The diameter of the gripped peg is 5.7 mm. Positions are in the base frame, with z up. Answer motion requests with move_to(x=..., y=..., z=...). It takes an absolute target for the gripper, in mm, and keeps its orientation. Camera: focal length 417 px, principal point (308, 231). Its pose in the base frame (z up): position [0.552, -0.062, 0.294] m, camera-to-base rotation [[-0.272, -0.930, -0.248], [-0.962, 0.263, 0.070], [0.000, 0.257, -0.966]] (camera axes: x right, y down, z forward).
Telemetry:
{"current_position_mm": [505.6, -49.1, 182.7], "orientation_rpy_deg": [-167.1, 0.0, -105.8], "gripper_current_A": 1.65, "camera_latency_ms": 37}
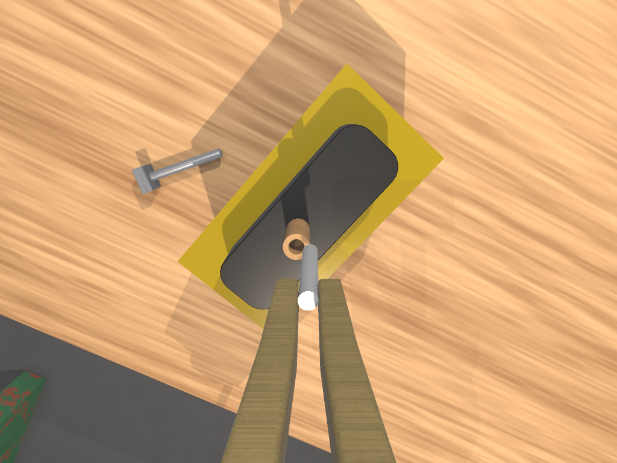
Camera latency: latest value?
37 ms
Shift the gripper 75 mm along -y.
move_to(x=505.6, y=-124.1, z=182.7)
